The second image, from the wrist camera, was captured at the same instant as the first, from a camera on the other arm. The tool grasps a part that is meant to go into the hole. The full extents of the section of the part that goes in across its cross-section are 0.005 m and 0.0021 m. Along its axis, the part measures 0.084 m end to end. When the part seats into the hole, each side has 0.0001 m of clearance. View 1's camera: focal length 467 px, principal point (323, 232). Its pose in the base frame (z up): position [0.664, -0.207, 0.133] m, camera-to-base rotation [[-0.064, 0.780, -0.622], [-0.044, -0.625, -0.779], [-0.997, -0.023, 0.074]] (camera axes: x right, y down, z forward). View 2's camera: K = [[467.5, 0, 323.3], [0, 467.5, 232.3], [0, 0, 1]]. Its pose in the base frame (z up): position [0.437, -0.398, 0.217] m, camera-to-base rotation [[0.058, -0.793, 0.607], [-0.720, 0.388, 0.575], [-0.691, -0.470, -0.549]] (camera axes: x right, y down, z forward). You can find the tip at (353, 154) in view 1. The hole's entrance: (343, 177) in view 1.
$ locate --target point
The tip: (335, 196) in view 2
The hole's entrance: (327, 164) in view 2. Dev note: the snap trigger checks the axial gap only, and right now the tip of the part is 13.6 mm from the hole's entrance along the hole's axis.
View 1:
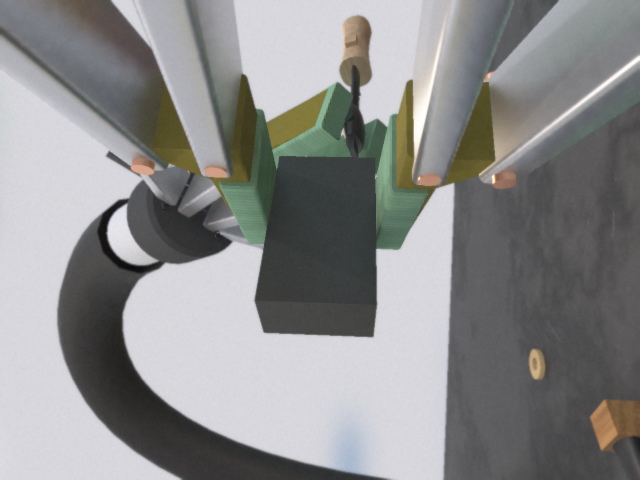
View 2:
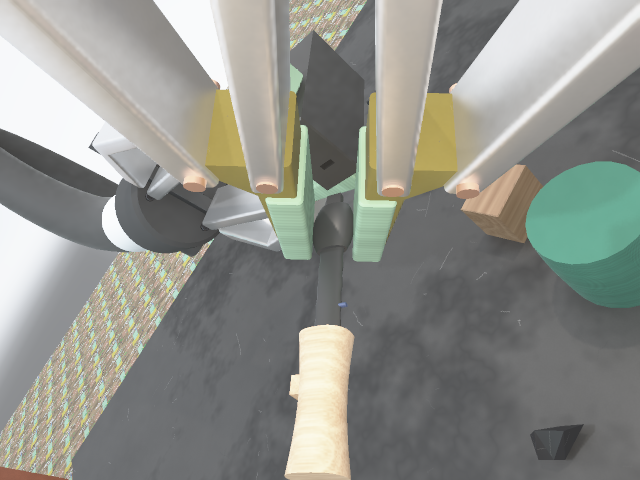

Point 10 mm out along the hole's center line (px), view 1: (344, 157)
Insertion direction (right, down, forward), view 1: [-0.06, 0.78, -0.62]
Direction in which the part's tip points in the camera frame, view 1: [-0.06, 0.78, -0.62]
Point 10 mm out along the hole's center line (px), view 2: (325, 185)
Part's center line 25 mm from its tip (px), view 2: (331, 258)
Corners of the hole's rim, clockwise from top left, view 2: (319, 166), (330, 159), (335, 162), (324, 170)
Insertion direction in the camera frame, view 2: [0.06, -0.79, 0.61]
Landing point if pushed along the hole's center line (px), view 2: (337, 167)
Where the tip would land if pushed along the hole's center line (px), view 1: (352, 181)

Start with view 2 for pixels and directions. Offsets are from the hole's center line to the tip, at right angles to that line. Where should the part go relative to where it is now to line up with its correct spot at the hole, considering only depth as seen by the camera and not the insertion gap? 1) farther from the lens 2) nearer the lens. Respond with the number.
2

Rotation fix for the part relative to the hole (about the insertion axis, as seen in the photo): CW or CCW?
CCW

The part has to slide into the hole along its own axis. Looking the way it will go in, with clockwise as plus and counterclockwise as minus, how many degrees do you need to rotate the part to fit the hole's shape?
-19°

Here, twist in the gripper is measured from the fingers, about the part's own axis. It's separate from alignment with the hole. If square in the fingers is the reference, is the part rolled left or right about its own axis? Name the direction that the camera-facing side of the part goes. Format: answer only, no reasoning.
Left

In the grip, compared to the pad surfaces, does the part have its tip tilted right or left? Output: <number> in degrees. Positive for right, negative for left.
+1

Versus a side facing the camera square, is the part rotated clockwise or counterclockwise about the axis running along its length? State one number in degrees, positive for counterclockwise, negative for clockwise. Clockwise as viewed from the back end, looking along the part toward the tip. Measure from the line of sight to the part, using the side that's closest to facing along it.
+27

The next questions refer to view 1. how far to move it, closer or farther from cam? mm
closer, 2 mm

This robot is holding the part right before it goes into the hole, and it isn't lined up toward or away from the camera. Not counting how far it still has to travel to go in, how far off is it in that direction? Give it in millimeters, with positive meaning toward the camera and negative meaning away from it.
-2 mm

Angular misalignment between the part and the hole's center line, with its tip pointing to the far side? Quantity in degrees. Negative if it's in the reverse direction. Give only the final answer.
0

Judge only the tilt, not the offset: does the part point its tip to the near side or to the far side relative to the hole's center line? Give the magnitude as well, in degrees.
0 degrees
